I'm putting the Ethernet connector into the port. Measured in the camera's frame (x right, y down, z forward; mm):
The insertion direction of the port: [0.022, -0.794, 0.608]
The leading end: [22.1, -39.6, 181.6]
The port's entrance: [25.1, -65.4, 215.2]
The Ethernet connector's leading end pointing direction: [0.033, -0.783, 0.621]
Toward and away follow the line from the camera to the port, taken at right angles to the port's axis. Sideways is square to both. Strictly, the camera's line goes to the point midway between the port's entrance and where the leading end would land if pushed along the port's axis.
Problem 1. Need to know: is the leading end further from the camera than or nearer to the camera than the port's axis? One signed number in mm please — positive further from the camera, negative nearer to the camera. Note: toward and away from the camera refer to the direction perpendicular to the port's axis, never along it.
-11.1
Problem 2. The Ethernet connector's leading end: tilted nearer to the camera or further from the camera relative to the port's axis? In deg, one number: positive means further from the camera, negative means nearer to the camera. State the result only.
1
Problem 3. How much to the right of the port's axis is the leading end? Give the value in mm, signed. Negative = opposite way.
-0.4
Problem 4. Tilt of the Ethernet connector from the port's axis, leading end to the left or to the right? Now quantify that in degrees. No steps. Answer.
1° right
